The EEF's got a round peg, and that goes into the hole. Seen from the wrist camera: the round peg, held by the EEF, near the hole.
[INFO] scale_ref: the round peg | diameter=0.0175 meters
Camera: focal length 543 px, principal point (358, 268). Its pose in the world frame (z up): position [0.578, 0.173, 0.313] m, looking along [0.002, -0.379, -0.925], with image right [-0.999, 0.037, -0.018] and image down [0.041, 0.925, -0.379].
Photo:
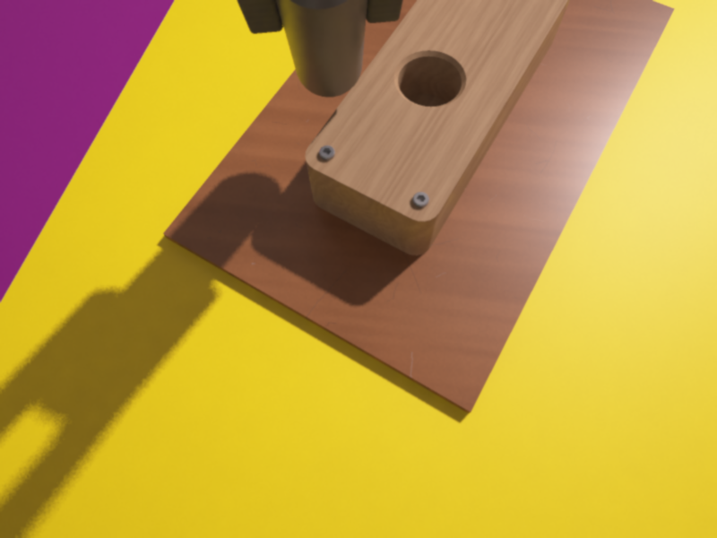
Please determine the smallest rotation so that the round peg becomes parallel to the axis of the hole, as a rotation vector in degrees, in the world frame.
[24, 1, 0]
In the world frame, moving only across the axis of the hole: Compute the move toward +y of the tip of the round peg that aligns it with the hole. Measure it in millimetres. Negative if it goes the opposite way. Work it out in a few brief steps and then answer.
Move to the right ≈ 27.3 mm, along [-1.00, 0.07, 0.00]
Move further from the camera ≈ 3.1 mm, along [-0.07, -1.00, 0.00]
y: 27.3 × 0.07 + 3.1 × -1.0 = -1.2 mm
Answer: -1.2
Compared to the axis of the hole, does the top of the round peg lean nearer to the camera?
yes
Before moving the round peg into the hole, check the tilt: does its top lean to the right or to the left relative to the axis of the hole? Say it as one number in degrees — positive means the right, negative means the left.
3
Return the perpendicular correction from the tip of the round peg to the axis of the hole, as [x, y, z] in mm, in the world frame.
[-27.4, -1.1, 0.0]
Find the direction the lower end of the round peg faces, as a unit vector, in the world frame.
[0.02, -0.40, -0.92]
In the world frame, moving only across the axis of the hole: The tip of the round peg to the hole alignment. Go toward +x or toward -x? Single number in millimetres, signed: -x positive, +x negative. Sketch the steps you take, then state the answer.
Move to the right ≈ 27.3 mm, along [-1.00, 0.07, 0.00]
Move further from the camera ≈ 3.1 mm, along [-0.07, -1.00, 0.00]
x: 27.3 × -1.0 + 3.1 × -0.07 = -27.5 mm
Answer: 27.5
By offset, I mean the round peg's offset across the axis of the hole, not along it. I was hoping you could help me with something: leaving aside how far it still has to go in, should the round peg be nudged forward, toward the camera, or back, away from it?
back
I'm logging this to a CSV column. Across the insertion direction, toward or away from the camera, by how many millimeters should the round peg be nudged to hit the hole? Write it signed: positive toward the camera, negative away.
-3.1
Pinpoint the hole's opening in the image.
(430, 78)
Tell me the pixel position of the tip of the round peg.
(329, 66)
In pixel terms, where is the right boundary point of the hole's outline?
(462, 78)
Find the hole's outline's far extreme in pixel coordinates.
(429, 53)
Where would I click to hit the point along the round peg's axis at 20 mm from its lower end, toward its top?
(325, 35)
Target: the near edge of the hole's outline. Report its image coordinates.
(430, 104)
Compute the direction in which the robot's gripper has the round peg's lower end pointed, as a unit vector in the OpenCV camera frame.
[-0.02, -0.02, 1.00]
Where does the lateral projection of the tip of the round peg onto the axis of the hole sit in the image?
(433, 58)
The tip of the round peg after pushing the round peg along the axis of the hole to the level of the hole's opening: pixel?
(330, 85)
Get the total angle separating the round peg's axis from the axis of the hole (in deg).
24
